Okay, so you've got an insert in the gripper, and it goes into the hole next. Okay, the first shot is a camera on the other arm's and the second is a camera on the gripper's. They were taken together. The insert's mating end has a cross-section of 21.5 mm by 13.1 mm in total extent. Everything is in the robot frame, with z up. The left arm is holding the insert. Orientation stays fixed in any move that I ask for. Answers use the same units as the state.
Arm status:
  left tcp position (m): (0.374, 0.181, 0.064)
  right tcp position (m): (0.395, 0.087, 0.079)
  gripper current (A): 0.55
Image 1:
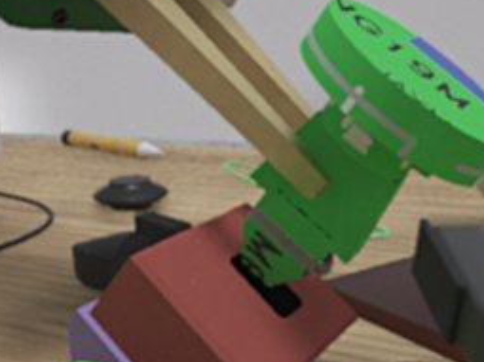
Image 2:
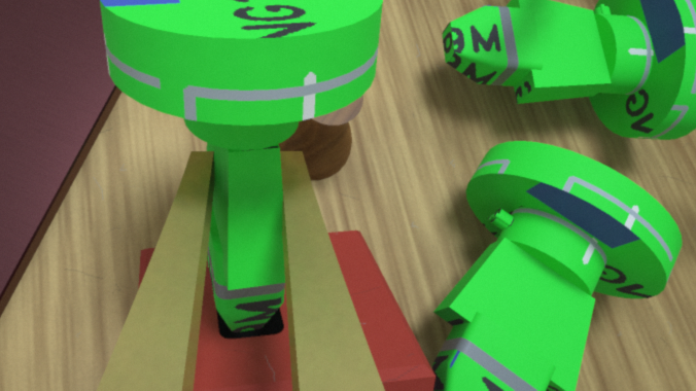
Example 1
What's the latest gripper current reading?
0.55 A
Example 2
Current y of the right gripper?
0.087 m
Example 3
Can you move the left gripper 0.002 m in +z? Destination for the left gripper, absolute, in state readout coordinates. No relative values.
(0.374, 0.181, 0.066)
